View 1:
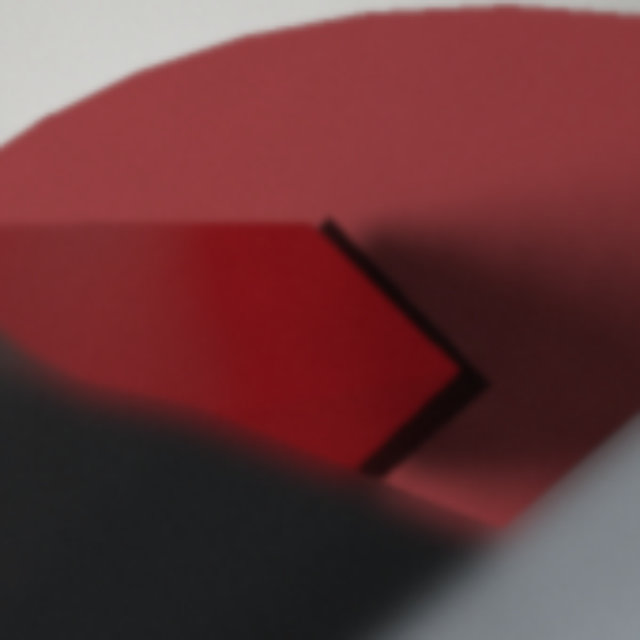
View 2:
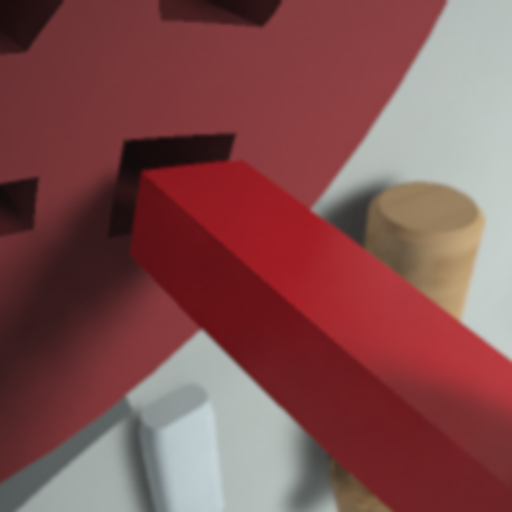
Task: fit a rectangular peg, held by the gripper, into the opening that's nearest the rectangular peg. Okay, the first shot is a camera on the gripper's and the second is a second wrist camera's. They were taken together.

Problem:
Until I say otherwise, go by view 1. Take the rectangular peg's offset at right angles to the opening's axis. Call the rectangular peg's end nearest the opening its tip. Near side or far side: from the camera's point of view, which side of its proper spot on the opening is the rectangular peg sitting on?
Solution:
Near side
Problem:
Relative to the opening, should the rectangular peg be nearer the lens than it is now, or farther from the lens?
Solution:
Farther
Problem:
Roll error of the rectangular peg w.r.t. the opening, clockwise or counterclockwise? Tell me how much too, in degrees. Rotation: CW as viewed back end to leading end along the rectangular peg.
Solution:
counterclockwise, 1.5 degrees
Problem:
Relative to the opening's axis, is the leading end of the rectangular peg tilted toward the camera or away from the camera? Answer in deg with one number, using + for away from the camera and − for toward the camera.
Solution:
0.3
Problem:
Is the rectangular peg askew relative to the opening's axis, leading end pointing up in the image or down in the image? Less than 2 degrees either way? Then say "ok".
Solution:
ok
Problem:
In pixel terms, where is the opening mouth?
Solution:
(344, 358)
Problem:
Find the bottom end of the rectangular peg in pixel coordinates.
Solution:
(328, 348)
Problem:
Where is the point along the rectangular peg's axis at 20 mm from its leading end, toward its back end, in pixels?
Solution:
(187, 367)
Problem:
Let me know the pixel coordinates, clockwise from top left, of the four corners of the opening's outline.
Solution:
(329, 215), (492, 384), (359, 501), (214, 335)
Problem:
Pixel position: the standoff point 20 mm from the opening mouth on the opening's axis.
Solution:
(210, 379)
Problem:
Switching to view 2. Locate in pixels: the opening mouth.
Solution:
(171, 182)
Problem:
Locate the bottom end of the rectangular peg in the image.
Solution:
(186, 205)
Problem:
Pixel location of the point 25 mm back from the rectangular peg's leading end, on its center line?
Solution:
(293, 298)
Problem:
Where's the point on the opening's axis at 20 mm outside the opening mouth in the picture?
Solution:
(248, 248)
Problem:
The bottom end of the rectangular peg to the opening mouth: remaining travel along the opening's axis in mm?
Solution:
4.5 mm
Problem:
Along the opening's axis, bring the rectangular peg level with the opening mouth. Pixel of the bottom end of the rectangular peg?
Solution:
(171, 192)
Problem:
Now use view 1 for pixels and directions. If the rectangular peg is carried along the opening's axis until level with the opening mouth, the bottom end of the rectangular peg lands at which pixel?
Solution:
(355, 344)
